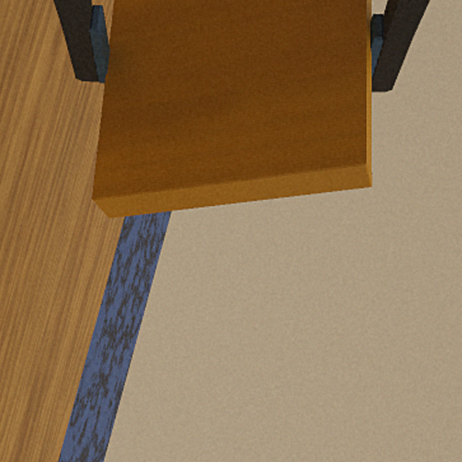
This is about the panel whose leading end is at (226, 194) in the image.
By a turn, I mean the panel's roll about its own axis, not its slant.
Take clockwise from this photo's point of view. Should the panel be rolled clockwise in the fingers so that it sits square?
Yes
